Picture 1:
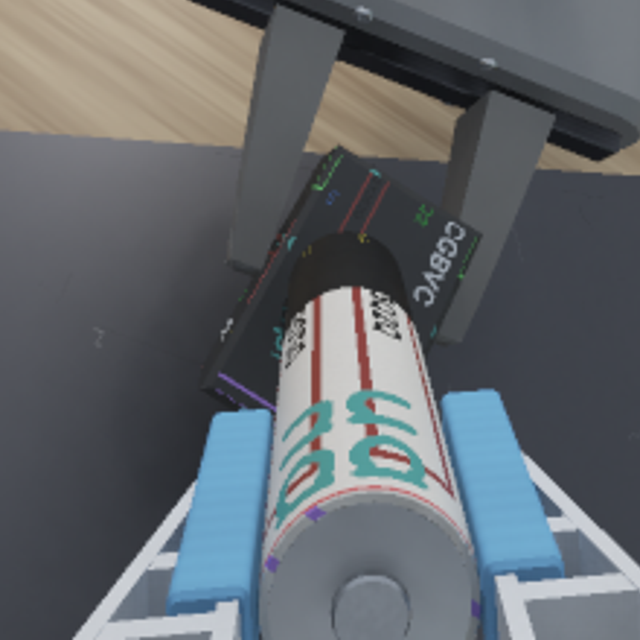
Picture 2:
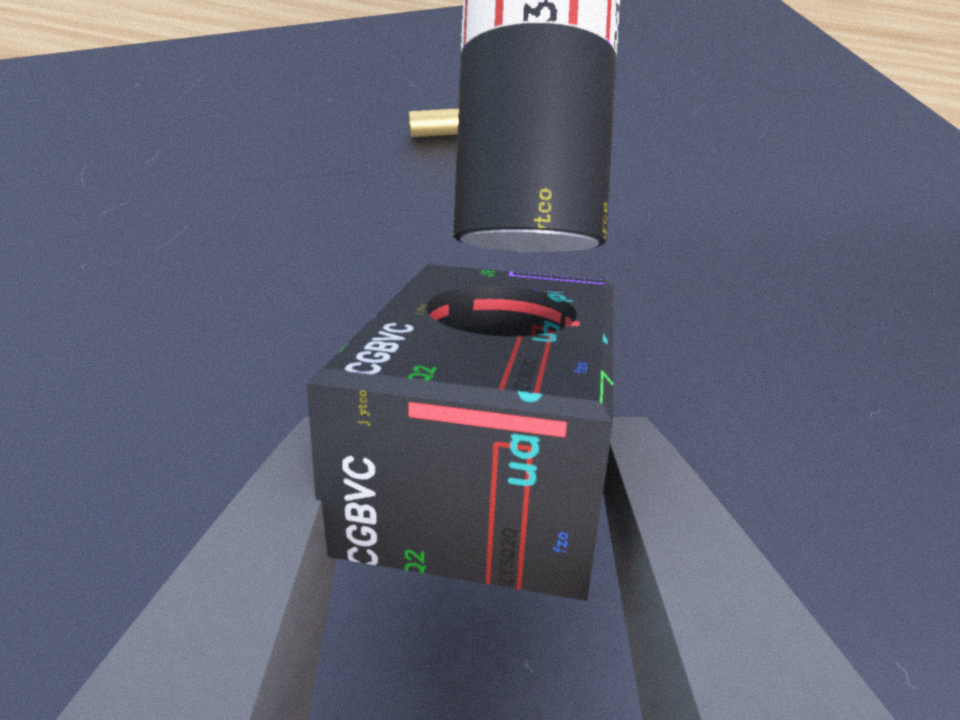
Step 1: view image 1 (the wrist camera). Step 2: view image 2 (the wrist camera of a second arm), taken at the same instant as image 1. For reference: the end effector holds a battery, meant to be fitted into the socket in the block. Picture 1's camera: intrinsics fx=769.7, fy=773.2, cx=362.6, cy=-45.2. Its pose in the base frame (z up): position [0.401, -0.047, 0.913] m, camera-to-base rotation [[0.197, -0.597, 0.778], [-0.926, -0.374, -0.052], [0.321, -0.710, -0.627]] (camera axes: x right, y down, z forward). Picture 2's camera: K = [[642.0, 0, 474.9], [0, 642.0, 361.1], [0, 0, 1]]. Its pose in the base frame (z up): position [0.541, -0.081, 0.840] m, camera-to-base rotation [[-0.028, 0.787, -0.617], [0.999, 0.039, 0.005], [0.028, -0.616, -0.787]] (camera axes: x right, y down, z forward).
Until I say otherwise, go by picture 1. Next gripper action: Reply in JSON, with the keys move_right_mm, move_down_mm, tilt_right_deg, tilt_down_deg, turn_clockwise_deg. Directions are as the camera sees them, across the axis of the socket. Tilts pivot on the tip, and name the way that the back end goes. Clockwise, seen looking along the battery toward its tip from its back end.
{"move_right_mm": 0.9, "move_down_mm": 6.4, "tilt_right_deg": 7, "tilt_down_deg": -20, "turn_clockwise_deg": 0}
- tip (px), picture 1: [345, 288]
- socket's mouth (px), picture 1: [339, 321]
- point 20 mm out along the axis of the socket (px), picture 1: [359, 331]
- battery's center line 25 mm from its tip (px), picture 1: [351, 358]
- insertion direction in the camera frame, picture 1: [-0.19, 0.35, 0.92]
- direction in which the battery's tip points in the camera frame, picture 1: [-0.05, 0.01, 1.00]
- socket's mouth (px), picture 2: [501, 308]
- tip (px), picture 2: [528, 242]
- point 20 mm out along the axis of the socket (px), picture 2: [509, 174]
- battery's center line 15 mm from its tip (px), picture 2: [534, 132]
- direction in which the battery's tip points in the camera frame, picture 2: [-0.04, 1.00, 0.05]
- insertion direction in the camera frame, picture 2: [-0.04, 0.91, 0.41]
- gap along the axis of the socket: 11.8 mm
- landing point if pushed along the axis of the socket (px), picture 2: [523, 322]
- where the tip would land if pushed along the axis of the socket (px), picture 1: [335, 285]
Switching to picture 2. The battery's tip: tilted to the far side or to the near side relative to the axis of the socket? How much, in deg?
21.4° to the near side
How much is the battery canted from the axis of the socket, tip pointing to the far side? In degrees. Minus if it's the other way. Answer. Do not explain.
-21.4
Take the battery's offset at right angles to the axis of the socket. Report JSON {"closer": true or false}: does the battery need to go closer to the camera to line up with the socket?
{"closer": false}
